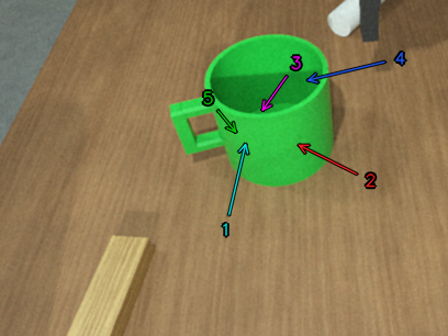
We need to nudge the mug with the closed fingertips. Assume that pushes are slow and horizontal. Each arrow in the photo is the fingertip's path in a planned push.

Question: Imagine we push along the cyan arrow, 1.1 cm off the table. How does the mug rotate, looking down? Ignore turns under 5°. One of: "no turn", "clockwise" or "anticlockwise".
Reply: clockwise
